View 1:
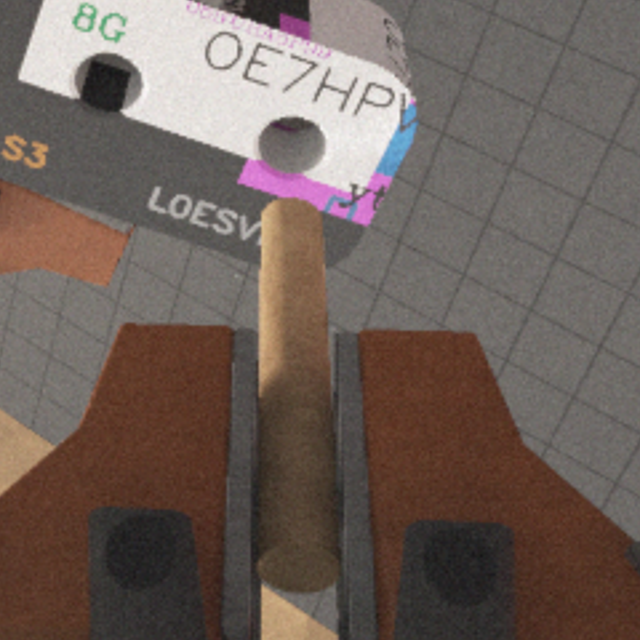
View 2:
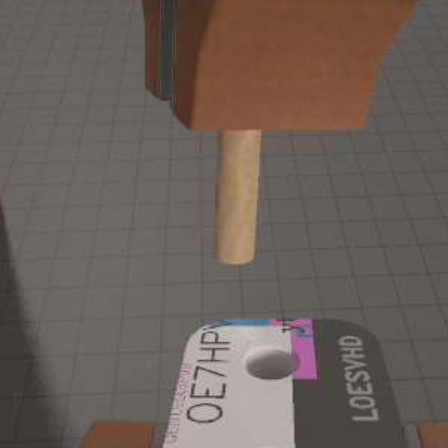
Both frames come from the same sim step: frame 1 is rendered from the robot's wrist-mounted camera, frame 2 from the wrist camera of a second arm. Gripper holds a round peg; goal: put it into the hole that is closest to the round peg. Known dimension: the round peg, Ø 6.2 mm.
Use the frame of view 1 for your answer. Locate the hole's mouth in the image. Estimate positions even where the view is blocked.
(292, 148)
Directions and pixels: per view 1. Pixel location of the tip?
(291, 220)
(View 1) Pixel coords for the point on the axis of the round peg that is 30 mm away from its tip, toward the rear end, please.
(297, 498)
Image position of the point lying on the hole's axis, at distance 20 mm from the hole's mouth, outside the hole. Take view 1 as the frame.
(293, 262)
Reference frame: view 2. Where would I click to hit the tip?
(233, 255)
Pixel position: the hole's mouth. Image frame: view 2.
(270, 361)
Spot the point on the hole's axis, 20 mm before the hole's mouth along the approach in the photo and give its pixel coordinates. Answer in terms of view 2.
(268, 250)
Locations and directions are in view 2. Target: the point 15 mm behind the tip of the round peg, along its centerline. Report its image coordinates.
(238, 159)
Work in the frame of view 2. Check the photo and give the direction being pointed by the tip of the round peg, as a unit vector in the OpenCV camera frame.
[-0.05, 0.96, 0.28]
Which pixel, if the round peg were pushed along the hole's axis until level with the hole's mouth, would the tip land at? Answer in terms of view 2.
(238, 369)
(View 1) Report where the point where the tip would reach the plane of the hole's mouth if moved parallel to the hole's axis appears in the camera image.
(290, 108)
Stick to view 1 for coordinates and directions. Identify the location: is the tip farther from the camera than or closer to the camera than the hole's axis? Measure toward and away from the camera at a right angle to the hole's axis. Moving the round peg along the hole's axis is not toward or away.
Closer
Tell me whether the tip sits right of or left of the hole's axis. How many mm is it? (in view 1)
Left, 0.1 mm
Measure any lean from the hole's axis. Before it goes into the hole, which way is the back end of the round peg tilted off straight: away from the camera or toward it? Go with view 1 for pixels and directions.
The back end is tilted 5° away from the camera.
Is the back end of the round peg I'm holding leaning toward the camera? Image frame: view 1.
No.
